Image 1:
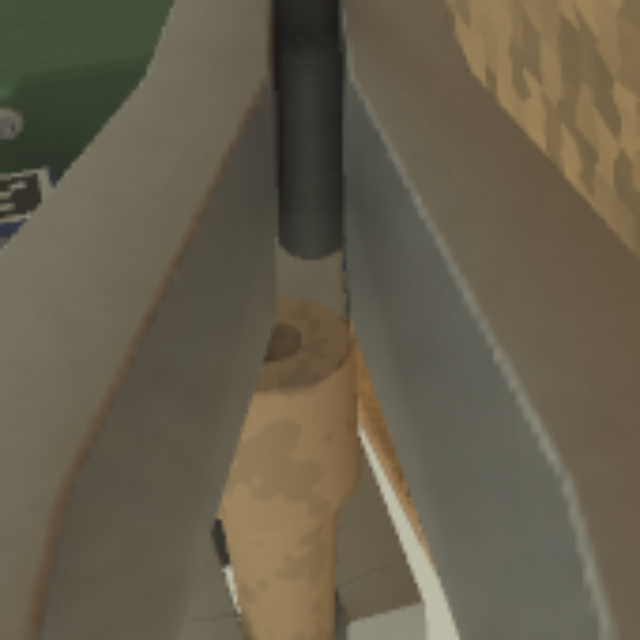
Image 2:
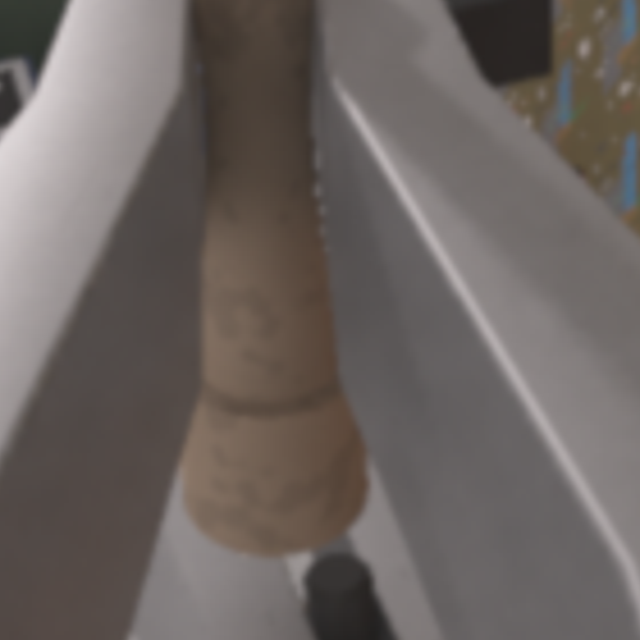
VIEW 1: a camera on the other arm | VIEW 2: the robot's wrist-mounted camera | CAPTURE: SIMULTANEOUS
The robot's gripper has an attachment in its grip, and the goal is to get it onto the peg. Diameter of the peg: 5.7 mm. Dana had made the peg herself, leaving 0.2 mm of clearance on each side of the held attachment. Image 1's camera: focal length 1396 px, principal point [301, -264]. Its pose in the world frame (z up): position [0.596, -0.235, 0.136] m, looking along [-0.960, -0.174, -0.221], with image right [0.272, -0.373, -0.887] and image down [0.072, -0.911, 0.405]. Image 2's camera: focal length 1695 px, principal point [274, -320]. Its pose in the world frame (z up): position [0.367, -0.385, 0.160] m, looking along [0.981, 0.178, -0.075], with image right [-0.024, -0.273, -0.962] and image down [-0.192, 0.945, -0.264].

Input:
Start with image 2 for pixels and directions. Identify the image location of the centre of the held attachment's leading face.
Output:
[276, 491]

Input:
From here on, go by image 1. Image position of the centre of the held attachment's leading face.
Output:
[267, 341]

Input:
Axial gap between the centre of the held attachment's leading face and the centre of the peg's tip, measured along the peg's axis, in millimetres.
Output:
8 mm

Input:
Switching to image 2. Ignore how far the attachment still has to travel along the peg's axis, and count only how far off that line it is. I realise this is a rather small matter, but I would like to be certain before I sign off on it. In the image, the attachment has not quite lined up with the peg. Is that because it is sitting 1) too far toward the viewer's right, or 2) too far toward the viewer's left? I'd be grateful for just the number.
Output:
2

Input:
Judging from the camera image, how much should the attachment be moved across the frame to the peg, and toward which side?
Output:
4 mm toward the right

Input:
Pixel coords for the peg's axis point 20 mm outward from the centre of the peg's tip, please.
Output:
[312, 344]

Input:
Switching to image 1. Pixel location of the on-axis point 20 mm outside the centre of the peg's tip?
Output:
[315, 470]

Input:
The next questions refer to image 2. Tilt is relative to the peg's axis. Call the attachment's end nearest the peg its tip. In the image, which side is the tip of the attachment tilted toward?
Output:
Left

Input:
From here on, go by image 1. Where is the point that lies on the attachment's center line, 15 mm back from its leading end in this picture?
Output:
[279, 501]

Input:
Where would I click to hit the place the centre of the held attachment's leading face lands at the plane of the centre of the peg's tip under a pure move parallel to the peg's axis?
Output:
[266, 255]

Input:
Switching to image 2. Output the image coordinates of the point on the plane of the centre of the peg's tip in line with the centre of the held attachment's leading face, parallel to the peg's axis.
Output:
[286, 576]

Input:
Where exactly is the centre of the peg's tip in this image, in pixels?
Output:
[337, 571]

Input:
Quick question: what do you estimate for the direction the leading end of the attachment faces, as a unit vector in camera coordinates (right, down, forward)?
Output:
[0.04, 0.97, 0.24]

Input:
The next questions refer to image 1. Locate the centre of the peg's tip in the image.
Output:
[311, 248]

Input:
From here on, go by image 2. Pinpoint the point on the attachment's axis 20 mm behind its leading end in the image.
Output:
[265, 263]

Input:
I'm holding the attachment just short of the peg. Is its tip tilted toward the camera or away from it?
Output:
Away from the camera.

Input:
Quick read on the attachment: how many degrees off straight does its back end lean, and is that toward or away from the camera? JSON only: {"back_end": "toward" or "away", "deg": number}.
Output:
{"back_end": "toward", "deg": 3}
